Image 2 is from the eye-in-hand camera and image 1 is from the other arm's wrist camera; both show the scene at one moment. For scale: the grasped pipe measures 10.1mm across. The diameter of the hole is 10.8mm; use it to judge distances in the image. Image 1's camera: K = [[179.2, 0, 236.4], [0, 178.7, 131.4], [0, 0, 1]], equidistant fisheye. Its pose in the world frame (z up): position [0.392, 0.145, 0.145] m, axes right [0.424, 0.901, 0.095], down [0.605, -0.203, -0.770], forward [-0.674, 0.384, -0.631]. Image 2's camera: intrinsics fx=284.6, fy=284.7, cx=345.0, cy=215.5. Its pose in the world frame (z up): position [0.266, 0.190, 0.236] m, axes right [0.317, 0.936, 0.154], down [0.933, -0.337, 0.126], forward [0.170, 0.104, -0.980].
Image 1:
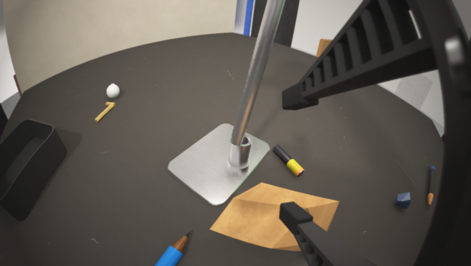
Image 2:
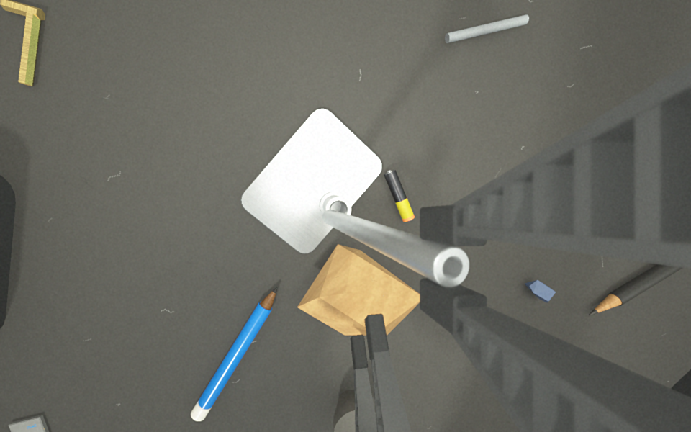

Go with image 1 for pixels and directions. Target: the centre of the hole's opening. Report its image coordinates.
[242, 139]

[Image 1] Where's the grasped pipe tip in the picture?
[236, 141]

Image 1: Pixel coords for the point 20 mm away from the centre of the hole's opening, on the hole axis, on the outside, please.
[245, 120]

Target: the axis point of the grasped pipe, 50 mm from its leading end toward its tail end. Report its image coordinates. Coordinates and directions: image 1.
[251, 86]

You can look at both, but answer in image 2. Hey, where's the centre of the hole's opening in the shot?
[338, 209]

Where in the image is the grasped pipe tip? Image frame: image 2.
[329, 216]

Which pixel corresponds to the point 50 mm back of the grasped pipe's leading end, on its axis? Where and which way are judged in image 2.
[352, 226]

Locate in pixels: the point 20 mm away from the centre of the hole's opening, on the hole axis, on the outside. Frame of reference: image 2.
[342, 213]

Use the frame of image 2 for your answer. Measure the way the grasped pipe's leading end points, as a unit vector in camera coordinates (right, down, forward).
[-0.28, -0.09, 0.96]

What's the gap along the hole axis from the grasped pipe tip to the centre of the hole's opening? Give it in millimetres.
1.7 mm

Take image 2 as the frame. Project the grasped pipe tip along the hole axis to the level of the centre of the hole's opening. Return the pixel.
[329, 216]

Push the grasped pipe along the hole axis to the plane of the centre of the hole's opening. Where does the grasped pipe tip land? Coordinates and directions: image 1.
[235, 143]

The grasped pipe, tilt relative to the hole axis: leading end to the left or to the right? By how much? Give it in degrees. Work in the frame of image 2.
left, 7.5°

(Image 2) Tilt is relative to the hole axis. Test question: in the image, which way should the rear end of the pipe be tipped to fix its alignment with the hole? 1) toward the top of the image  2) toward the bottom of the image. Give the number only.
2

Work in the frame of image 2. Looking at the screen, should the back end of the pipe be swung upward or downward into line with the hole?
downward

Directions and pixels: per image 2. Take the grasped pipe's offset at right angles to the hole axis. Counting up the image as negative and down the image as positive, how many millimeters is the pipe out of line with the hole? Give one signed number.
+4.6 mm

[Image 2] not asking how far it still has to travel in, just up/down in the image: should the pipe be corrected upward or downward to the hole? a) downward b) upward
b
